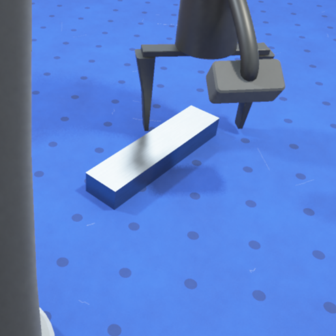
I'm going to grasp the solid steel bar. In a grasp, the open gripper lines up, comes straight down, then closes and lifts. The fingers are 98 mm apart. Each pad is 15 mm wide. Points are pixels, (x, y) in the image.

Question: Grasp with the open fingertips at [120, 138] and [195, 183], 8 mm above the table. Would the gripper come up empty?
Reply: No.
